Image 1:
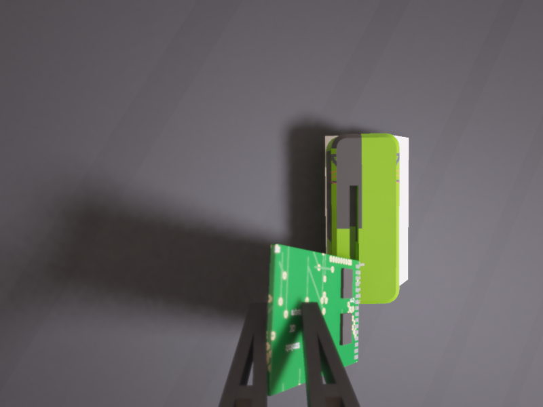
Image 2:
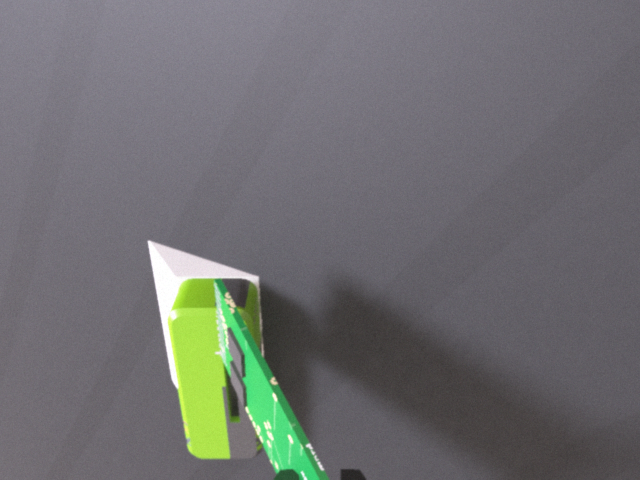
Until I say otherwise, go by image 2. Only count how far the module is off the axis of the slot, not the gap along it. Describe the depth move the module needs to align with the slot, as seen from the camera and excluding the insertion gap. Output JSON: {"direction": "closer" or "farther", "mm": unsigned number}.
{"direction": "farther", "mm": 24}
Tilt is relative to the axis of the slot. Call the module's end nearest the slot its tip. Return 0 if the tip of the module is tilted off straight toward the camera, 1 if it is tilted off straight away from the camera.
0
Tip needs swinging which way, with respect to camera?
Away from the camera.
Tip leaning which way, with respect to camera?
Toward the camera.
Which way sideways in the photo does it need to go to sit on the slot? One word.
right
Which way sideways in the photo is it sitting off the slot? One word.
left
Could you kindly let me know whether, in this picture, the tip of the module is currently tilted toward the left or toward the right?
The tip is tilted toward the left.
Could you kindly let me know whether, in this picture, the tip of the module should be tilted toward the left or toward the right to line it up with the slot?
The tip should be tilted toward the right.
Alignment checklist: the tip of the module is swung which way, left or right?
left
